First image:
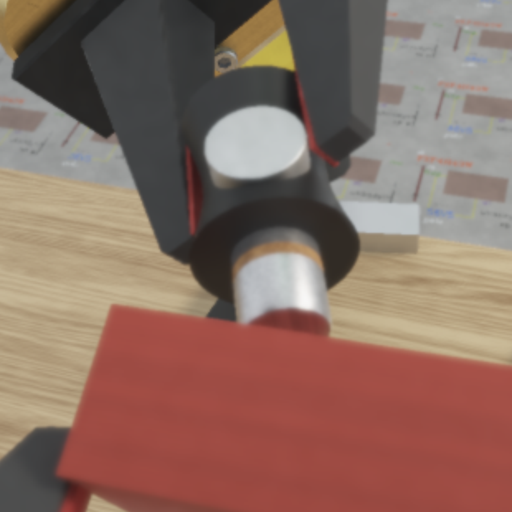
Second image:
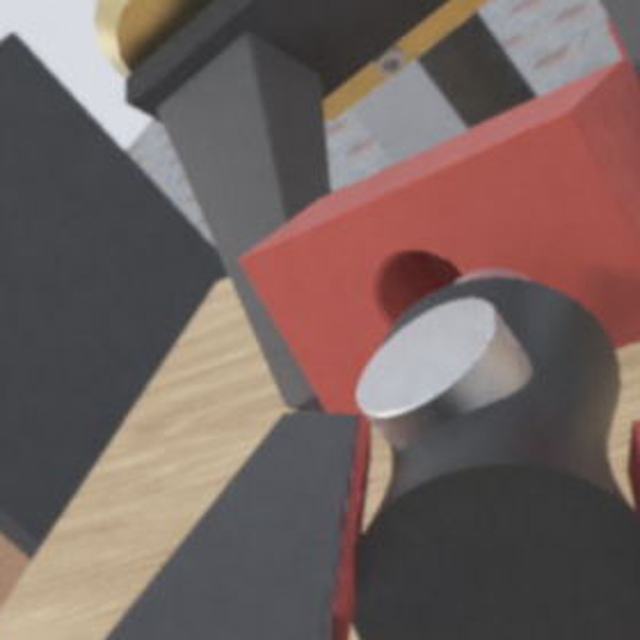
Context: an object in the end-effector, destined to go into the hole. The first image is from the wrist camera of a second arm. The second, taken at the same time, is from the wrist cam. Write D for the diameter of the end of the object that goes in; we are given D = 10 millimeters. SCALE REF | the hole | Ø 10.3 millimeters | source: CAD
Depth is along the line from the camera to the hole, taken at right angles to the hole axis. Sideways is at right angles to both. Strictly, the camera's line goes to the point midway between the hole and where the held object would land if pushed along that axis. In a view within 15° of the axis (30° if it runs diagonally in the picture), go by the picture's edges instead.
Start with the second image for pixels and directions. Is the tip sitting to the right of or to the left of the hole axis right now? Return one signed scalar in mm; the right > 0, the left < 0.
+5.4

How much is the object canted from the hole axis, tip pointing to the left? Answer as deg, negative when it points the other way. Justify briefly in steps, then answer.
Tip at (493, 316)
30 mm back along its center line: (504, 561)
If it were straight, that would be at (316, 531)
The difference has a component of 158.1 px to the right
At about 15.78 px/mm, that's 158.1 / 15.78 = 10.0 mm
Its rear end leans asin(10.0 / 30) = 19° that way, so its tip points to the left
=> +19

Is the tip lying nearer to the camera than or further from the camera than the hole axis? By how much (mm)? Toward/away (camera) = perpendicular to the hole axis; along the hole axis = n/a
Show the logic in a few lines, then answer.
The second image: tip at (493, 316), hole at (425, 302)
The first image: tip at (286, 334), hole at (359, 378)
Let g be the gap along the axis, d the offset away from the second image's camera, and s the offset to the right in the second image
s ≈ 5.4 mm
In the second image it looks -3.2 mm out along the axis: 0.63 g + 0.78 d - 0.03 s = -3.2
In the first image it looks 3.0 mm out along the axis: 0.96 g - 0.08 d - 0.27 s = 3.0
Solving: g = 4.0 mm, d = -7.2 mm
=> 7.2 mm nearer

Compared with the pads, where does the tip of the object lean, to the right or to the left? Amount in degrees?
0°
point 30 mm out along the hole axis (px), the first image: (405, 127)
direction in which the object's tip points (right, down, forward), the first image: [0.12, 0.76, -0.64]
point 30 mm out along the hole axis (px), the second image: (244, 492)
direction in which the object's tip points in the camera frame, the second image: [0.01, -0.37, 0.93]
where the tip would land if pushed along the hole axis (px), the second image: (511, 295)
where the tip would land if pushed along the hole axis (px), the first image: (277, 370)

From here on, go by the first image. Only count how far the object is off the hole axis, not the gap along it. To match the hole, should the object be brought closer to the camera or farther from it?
Closer

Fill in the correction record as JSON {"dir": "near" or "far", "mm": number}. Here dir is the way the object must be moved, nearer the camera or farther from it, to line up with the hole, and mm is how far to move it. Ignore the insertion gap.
{"dir": "near", "mm": 3.6}
